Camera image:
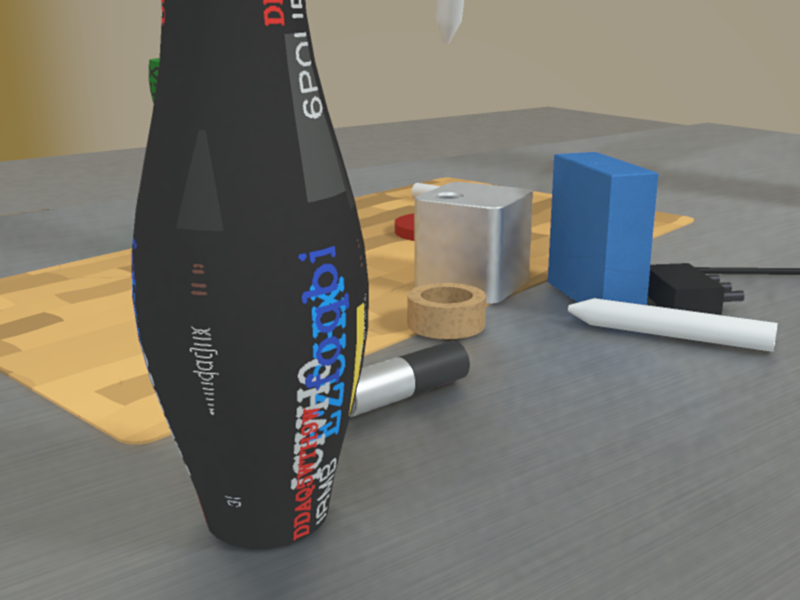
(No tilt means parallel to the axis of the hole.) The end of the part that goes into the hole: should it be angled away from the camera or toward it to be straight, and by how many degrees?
Toward the camera, 16°

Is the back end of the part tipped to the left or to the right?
right

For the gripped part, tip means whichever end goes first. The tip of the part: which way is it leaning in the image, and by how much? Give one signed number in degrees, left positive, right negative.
6°

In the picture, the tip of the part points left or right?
left

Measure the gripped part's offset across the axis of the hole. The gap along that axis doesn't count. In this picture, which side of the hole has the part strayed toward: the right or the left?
It has strayed toward the left.

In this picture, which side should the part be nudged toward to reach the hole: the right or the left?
It should be nudged toward the right.
